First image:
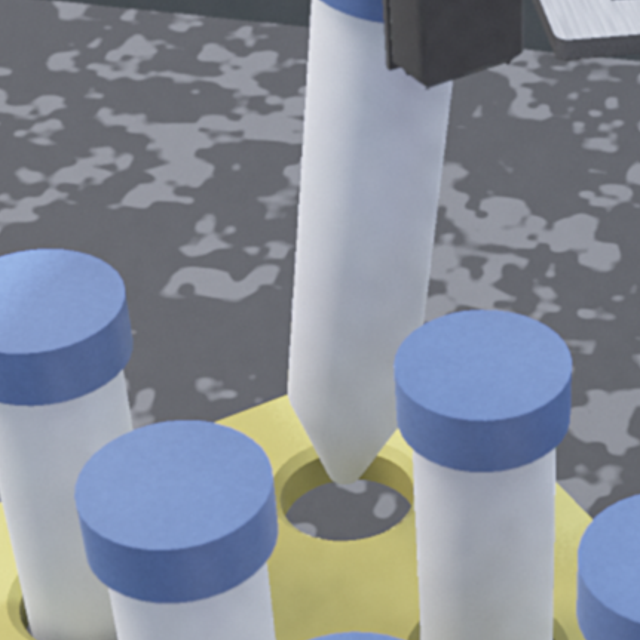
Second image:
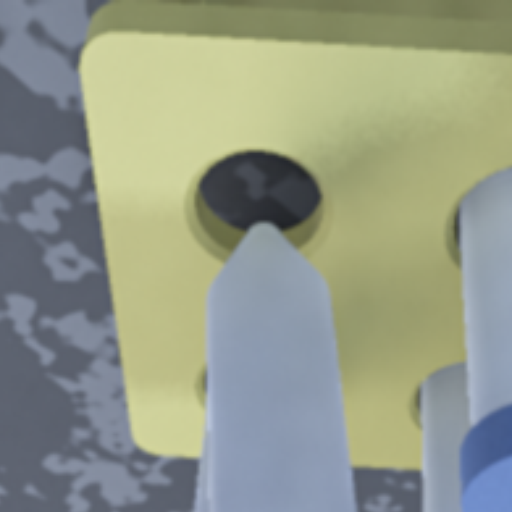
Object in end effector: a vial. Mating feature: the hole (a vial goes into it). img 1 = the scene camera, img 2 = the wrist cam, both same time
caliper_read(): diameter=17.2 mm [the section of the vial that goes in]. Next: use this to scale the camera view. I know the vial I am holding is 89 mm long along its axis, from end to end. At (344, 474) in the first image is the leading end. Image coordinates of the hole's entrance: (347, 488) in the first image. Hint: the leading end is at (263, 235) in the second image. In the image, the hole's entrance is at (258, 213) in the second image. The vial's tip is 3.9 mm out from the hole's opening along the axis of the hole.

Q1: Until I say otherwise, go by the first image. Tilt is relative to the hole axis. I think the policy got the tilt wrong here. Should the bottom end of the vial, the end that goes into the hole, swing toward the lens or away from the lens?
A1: toward
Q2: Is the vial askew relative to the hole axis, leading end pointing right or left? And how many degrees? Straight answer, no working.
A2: 7 degrees left
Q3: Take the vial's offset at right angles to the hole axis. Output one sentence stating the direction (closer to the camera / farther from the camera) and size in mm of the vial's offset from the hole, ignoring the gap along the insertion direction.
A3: The vial is 1.1 mm closer to the camera.
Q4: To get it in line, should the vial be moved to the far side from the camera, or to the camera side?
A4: To the far side from the camera, 1.1 mm.
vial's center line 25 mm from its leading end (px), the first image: (356, 341)
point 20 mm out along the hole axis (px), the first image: (339, 381)
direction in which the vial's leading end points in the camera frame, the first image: [-0.18, 0.74, 0.64]
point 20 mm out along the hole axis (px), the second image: (250, 312)
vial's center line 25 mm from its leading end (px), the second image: (271, 353)
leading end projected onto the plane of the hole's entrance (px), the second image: (264, 217)
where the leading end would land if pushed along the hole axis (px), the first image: (345, 493)
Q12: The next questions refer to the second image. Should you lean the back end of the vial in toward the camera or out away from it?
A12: away
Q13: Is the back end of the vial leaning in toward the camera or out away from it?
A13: toward
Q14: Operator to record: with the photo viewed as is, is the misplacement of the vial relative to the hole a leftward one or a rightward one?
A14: Rightward
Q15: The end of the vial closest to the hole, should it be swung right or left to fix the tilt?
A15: It should be swung right.
